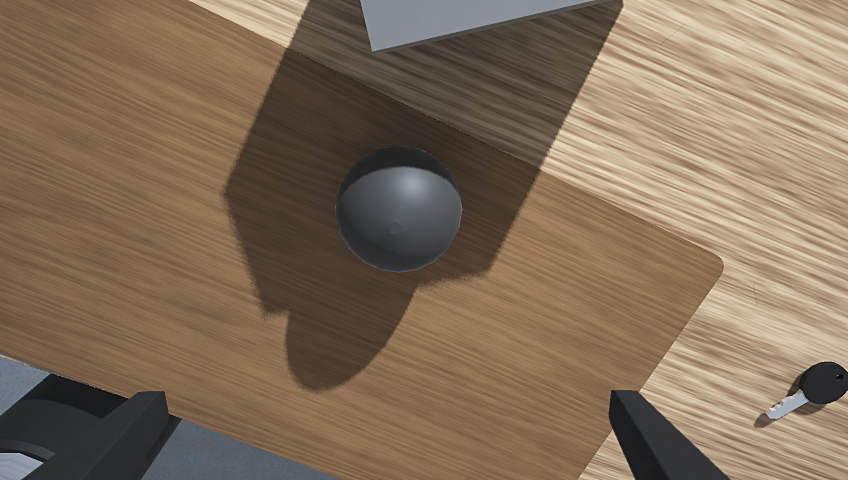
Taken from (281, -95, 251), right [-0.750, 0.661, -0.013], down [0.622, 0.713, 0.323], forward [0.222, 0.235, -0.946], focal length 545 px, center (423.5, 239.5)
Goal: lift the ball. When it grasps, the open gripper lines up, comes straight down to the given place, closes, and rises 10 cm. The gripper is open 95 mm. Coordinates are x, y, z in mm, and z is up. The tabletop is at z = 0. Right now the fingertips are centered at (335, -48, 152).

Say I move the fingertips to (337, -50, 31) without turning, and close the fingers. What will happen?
It's held firmly, and lifts cleanly.

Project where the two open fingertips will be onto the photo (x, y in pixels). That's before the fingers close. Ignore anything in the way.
(291, 230) and (514, 229)
